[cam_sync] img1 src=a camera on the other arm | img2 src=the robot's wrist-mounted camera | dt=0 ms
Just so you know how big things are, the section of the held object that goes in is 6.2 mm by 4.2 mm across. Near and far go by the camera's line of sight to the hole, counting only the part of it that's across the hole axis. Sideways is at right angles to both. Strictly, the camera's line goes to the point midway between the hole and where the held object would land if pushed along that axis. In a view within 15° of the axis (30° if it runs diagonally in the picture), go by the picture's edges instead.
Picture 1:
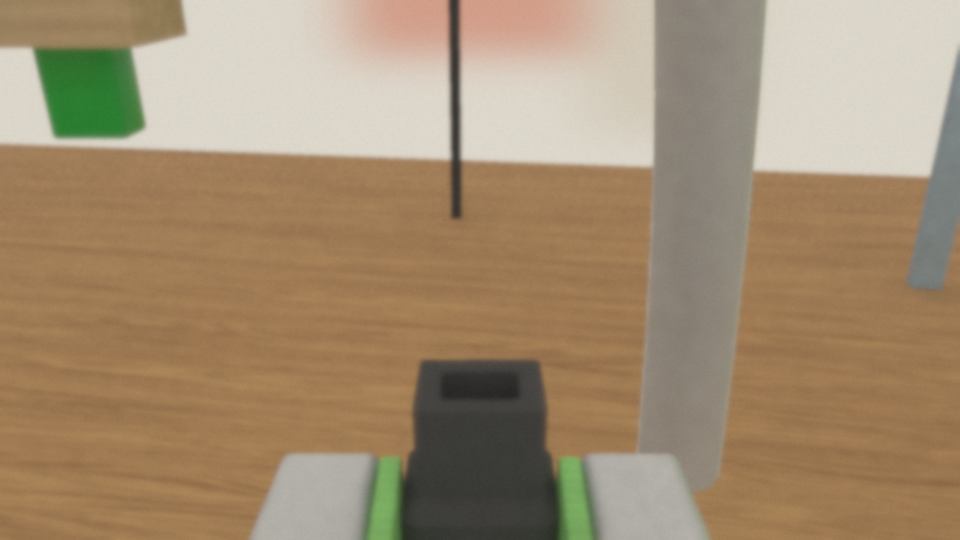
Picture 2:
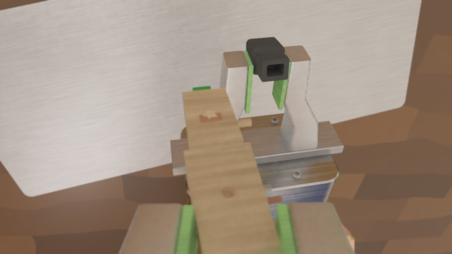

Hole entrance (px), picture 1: (480, 383)
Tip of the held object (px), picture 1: (101, 133)
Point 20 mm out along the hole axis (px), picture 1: (480, 161)
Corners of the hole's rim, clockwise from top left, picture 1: (441, 370), (518, 370), (521, 398), (438, 398)
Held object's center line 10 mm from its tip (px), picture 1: (75, 9)
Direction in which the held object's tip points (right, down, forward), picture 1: [0.00, 0.92, 0.39]
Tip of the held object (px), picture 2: (201, 91)
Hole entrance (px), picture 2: (275, 70)
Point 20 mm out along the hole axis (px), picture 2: (292, 93)
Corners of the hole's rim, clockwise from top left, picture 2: (267, 65), (284, 63), (283, 75), (266, 77)
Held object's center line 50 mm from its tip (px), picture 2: (229, 208)
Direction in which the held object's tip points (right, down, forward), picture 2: [-0.18, -0.58, 0.79]
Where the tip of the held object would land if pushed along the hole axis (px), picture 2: (195, 66)
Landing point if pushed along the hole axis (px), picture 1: (142, 358)

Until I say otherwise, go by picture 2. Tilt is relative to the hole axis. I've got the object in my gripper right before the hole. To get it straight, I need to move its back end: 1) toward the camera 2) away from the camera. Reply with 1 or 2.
1

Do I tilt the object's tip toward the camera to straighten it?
No.

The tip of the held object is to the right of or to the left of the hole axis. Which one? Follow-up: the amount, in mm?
Left, 27.4 mm

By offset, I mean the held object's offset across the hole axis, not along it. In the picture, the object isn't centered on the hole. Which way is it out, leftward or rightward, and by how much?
Leftward, 27.4 mm

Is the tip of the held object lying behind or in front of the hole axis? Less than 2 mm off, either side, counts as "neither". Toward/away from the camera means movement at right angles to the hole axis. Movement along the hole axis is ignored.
In front

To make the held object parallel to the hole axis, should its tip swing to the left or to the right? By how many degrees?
Left, 1.2°

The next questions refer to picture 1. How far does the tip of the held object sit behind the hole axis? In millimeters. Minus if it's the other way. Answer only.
13.3
